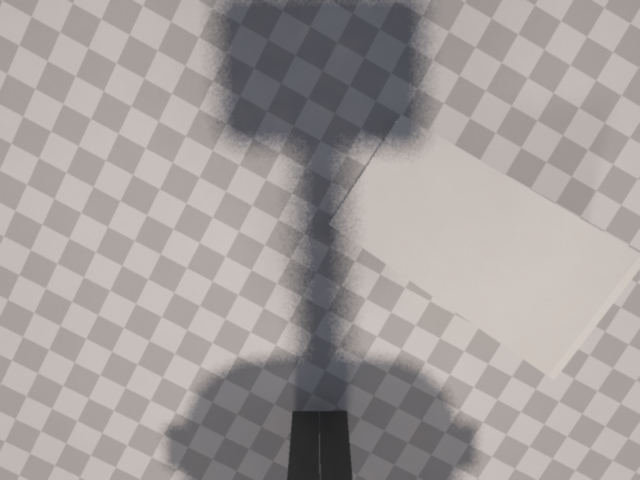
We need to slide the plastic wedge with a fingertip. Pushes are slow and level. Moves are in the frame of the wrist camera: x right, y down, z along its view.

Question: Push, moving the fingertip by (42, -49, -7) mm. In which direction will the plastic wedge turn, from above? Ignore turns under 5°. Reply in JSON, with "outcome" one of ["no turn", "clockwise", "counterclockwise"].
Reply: {"outcome": "no turn"}

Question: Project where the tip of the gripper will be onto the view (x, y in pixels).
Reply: (465, 272)

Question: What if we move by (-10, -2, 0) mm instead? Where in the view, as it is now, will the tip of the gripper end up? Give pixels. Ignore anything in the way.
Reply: (286, 424)
